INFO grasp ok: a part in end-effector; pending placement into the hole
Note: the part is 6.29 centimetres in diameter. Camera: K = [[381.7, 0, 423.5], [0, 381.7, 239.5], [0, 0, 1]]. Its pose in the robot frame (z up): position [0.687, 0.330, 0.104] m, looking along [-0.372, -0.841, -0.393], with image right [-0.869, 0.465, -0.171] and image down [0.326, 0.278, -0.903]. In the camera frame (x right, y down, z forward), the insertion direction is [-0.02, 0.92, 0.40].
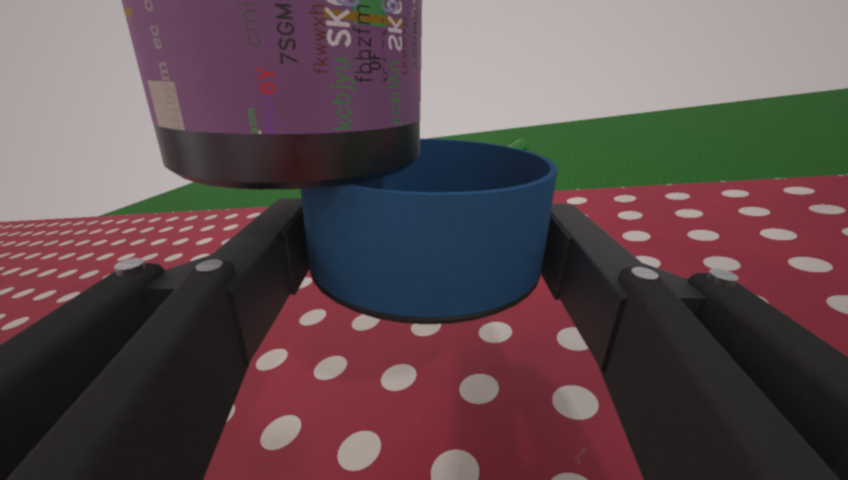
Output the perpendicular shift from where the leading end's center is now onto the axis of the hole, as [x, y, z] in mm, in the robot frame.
[-31.4, 11.3, -6.4]
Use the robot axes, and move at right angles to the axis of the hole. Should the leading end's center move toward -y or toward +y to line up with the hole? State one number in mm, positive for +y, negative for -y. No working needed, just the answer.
11
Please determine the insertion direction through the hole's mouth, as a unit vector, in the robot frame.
[0.17, -0.09, -0.98]
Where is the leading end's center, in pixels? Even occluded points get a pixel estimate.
[302, 159]
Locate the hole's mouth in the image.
[427, 158]
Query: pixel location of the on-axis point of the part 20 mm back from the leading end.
[294, 78]
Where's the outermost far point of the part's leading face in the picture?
[315, 140]
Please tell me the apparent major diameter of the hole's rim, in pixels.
244
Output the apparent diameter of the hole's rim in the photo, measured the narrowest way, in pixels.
52
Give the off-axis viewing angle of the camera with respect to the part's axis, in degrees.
78.5
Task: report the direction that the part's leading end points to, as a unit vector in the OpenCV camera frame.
[-0.02, 0.92, 0.40]
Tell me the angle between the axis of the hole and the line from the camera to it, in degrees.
78.4
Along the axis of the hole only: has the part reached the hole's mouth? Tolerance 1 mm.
yes
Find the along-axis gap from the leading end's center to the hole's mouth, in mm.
0
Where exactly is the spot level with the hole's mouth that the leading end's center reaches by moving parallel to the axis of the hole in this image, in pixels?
[302, 159]
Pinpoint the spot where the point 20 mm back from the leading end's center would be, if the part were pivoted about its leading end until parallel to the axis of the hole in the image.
[294, 78]
